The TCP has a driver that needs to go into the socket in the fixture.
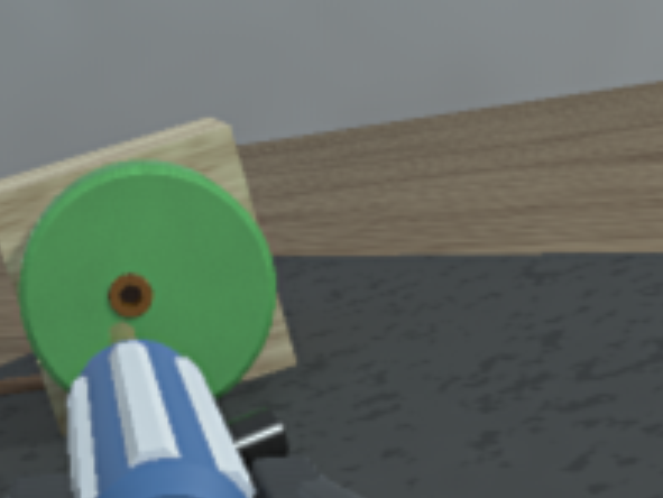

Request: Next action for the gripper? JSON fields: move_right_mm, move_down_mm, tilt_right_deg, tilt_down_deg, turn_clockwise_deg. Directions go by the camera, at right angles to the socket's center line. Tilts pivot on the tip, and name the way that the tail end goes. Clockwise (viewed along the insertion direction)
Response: {"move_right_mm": 4.2, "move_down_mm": -0.8, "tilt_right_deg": 0, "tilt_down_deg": 0, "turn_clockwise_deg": -13}
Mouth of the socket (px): (130, 296)
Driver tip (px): (121, 334)
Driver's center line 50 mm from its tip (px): (134, 388)
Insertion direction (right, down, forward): [-0.11, -0.24, 0.96]
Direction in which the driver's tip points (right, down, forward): [-0.11, -0.24, 0.96]
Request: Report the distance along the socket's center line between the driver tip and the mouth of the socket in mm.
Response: Unclear from nearly end-on: about 34 to 69 mm. A look from the side would settle it.
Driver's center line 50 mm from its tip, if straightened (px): (134, 388)
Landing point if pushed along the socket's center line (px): (113, 300)
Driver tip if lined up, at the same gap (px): (141, 330)
